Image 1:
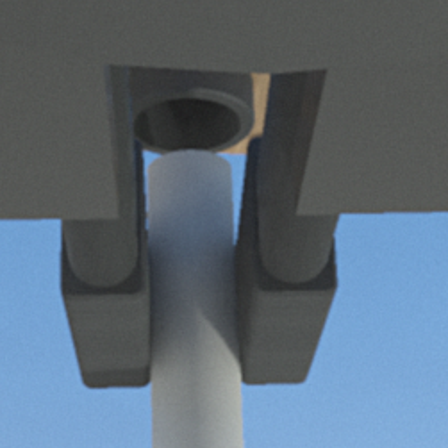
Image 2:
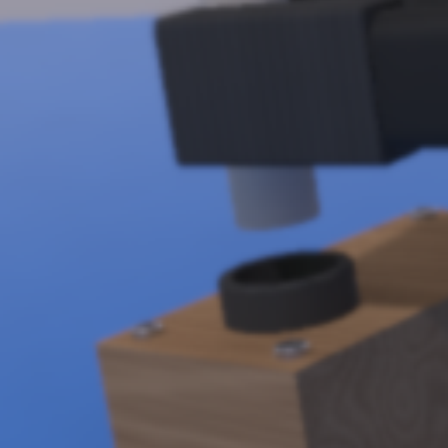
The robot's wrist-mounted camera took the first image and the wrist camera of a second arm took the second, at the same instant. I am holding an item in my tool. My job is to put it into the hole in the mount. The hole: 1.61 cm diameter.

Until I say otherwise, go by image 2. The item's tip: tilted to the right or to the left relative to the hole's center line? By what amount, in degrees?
0°
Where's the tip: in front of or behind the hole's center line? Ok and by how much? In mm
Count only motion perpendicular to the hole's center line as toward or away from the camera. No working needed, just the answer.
0.3 mm in front
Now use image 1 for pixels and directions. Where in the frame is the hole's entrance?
(187, 126)
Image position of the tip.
(189, 170)
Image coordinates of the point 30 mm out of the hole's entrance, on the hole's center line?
(192, 317)
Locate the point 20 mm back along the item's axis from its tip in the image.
(193, 299)
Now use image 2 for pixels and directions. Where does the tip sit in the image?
(278, 219)
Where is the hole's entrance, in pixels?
(285, 268)
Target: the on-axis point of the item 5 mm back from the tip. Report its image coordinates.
(273, 185)
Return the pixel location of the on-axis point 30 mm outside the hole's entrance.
(252, 63)
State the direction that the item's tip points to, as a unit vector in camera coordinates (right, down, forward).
[0.15, 0.96, 0.24]
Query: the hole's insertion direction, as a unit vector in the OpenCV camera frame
[0.15, 0.96, 0.24]
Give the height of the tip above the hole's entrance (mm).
7.4
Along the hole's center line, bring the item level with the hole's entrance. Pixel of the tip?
(286, 268)
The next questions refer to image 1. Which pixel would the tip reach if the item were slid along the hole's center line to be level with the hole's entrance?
(188, 125)
